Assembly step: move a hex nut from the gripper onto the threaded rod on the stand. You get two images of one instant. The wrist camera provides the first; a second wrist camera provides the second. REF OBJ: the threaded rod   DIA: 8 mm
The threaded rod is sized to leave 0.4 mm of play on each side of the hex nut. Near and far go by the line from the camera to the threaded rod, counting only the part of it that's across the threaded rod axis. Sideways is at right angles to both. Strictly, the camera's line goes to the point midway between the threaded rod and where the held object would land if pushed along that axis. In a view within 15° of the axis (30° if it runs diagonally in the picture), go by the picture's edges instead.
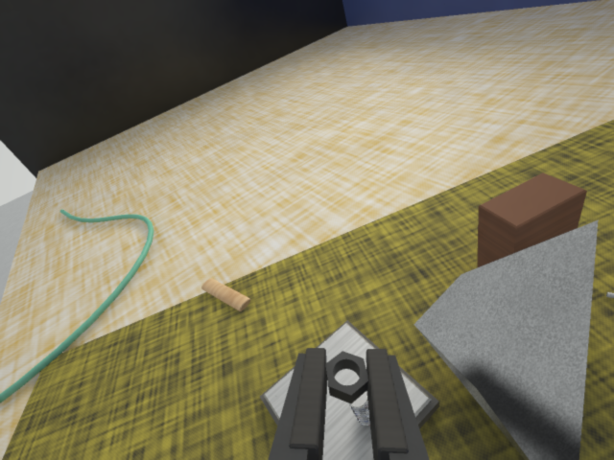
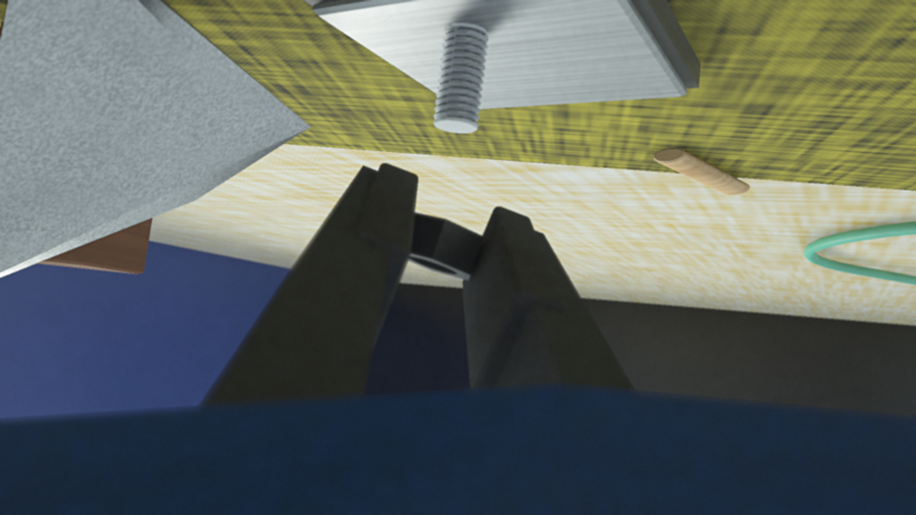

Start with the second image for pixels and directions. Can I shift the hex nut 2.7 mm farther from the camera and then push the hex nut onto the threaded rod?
No. Swing the hex nut's back end 12 degrees right and 2 degrees farther from the camera, pivoting on its leading end. Then make that move, and push it straight on.
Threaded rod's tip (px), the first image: (357, 396)
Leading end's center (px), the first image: (346, 381)
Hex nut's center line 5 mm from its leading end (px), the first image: (346, 374)
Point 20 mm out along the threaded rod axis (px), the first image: (345, 370)
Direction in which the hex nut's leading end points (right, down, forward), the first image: [0.07, 0.76, 0.64]
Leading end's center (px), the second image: (445, 227)
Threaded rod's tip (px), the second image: (455, 126)
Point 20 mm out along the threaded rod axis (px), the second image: (441, 241)
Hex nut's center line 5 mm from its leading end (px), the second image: (435, 255)
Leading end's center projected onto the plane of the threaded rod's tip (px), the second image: (458, 122)
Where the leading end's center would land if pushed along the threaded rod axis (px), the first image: (357, 404)
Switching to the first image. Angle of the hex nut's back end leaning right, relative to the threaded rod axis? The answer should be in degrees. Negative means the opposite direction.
11
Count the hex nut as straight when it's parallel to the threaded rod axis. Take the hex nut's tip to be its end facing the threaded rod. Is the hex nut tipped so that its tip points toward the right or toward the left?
Its tip points toward the left.
